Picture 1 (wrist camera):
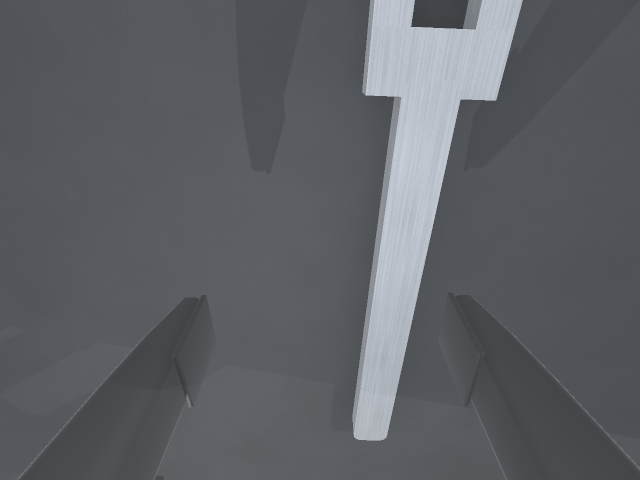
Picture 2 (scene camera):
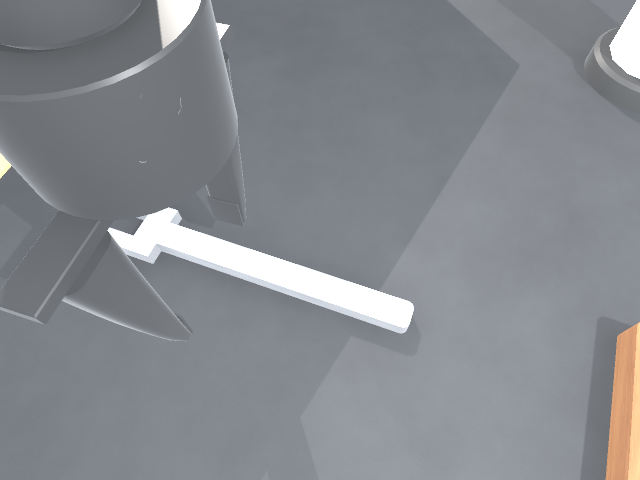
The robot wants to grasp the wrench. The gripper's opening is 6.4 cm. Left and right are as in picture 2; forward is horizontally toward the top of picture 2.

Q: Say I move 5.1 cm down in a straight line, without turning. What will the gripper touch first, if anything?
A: The wrench
